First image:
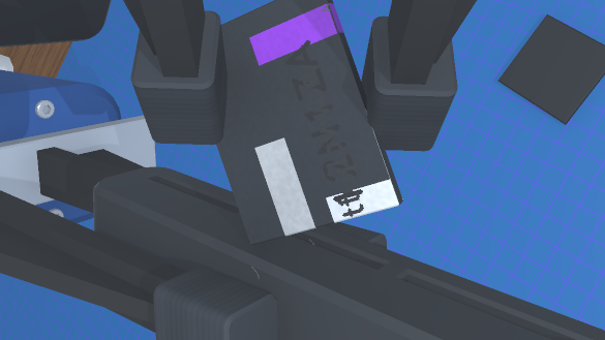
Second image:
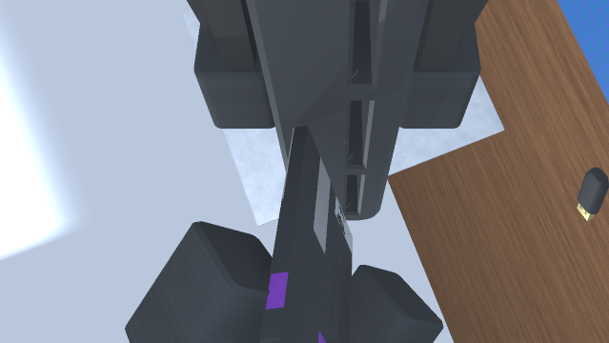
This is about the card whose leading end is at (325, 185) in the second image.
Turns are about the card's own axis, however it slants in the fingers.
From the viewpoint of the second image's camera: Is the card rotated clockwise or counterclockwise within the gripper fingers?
Clockwise
